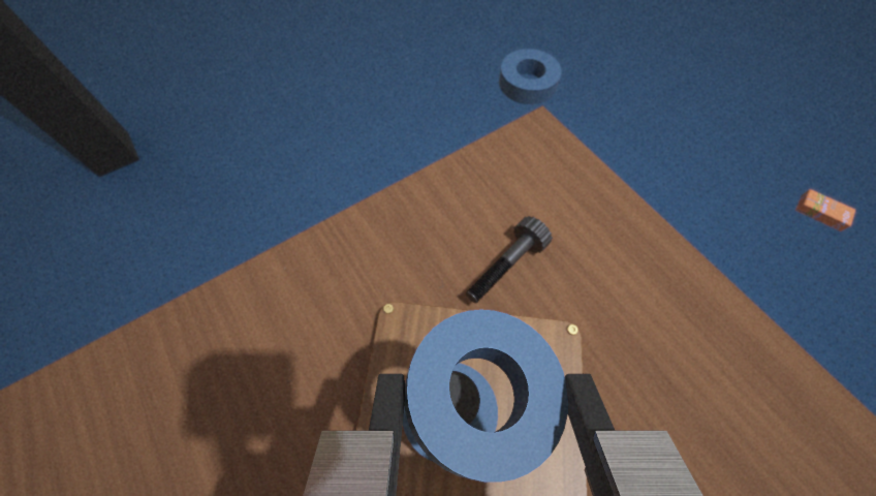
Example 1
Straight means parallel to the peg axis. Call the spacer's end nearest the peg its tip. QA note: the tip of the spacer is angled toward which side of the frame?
Left

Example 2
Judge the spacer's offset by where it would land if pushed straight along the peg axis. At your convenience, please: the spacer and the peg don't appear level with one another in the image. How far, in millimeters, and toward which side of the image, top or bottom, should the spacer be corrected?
Toward the top, 3 mm

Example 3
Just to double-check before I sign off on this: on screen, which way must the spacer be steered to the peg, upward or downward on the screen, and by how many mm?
Upward, 3 mm

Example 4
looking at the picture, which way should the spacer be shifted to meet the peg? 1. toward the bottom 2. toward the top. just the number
2

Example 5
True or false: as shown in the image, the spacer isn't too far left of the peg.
True

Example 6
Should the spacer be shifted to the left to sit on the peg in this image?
Yes
